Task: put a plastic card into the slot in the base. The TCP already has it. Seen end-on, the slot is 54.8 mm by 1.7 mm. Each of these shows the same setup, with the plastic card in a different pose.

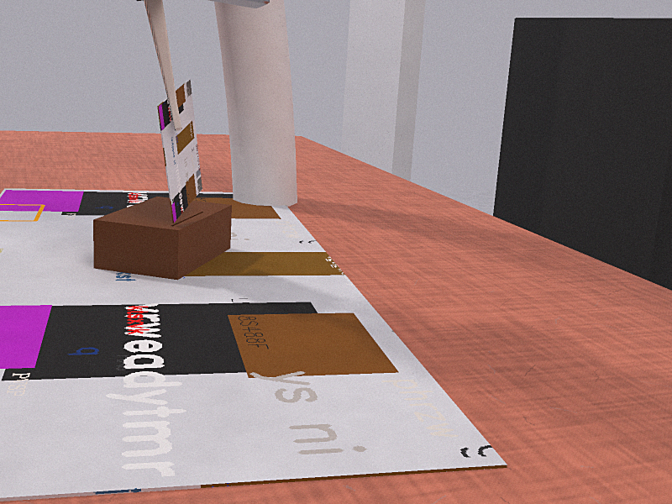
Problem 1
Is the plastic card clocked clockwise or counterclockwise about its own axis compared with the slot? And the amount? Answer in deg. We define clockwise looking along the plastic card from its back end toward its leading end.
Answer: 1° counterclockwise
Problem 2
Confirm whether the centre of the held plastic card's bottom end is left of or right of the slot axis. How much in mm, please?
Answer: 0 mm
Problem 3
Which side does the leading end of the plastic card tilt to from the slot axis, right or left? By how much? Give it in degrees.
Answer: 7° right
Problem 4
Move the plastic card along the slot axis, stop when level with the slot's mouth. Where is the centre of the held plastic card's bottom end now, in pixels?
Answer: (187, 218)

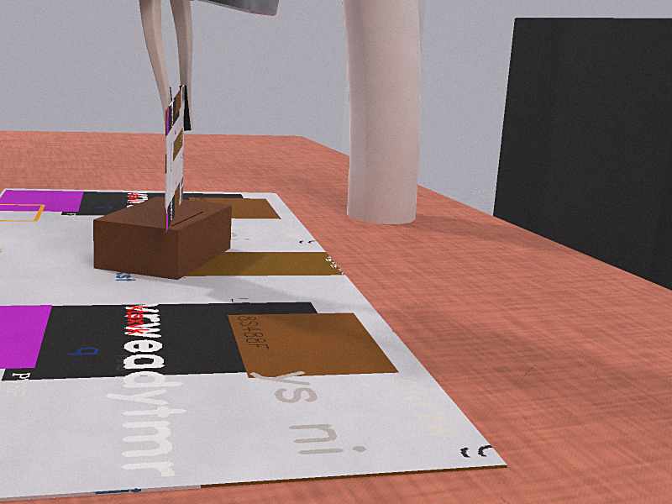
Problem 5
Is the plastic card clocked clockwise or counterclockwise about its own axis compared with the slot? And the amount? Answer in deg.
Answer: 13° counterclockwise
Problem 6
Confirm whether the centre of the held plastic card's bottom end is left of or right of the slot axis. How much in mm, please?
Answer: 10 mm left
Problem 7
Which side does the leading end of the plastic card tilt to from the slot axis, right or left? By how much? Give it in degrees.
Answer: 0°
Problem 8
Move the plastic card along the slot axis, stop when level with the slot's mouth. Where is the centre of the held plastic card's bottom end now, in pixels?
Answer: (174, 225)

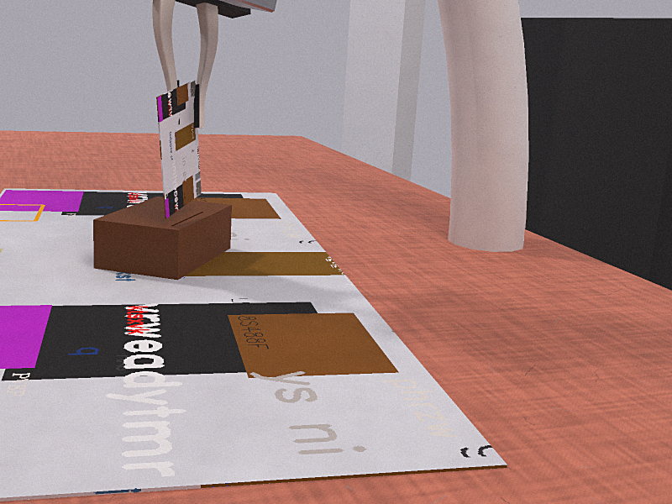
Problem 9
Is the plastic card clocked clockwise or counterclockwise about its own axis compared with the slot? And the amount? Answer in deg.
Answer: 3° clockwise
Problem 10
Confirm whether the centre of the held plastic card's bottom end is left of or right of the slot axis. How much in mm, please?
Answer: 3 mm left
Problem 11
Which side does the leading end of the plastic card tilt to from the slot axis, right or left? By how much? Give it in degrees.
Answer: 4° right
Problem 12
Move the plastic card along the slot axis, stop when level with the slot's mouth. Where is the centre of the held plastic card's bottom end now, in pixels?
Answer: (183, 218)

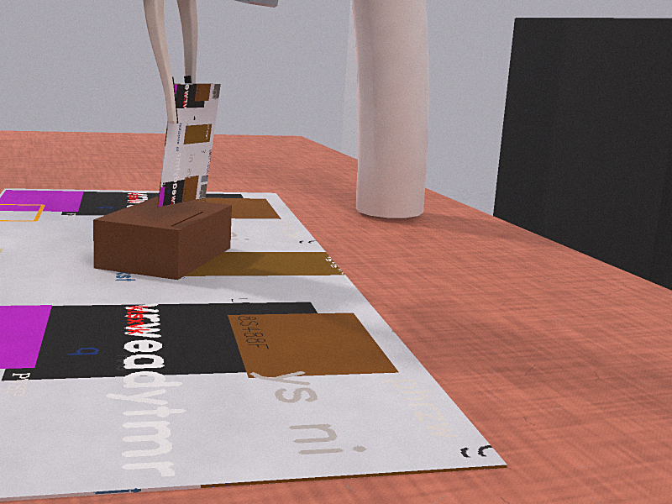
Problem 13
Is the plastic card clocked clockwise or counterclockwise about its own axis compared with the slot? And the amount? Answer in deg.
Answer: 14° clockwise
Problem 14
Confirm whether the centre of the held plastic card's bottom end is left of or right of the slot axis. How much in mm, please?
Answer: 4 mm left
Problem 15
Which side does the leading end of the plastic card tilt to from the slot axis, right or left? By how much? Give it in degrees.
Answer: 6° left
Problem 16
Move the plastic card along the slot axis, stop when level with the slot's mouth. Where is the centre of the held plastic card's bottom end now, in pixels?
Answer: (182, 217)

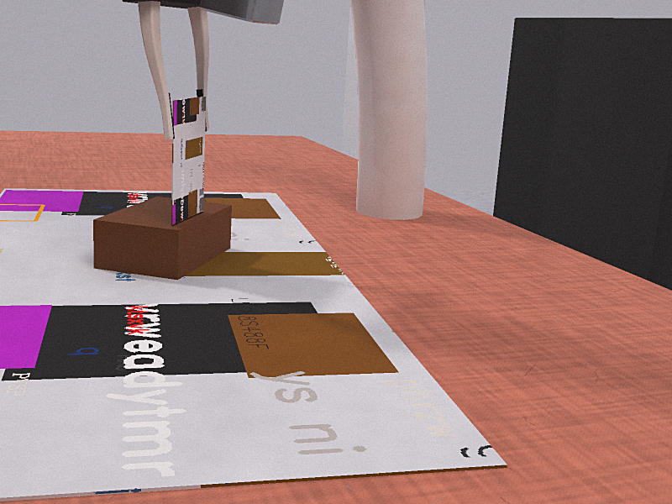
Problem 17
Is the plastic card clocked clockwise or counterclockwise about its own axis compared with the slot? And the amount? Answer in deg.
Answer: 0°
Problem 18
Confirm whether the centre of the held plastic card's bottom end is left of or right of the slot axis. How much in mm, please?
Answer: 0 mm
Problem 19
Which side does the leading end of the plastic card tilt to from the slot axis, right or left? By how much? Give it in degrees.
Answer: 0°
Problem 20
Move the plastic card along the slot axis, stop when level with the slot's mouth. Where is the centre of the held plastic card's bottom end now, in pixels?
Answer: (187, 218)
